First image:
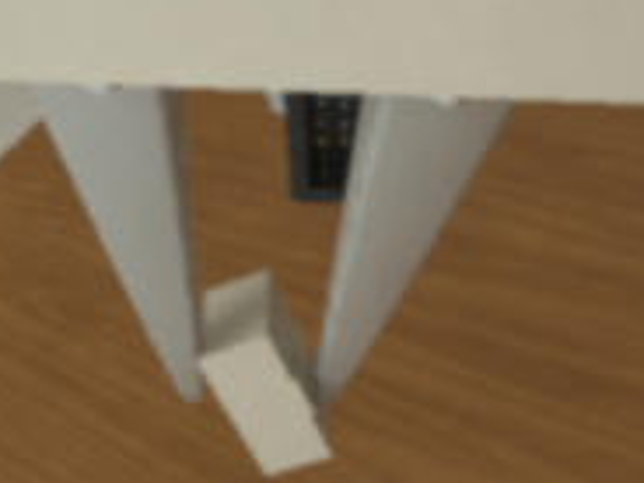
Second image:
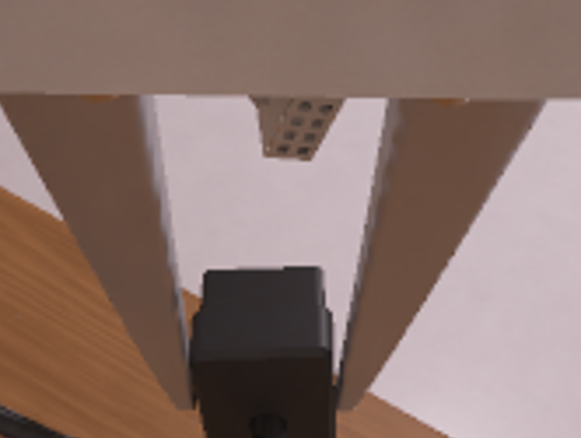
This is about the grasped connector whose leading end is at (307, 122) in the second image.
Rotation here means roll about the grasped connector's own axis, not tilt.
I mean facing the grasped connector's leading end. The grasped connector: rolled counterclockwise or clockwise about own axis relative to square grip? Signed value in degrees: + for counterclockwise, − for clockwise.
-25
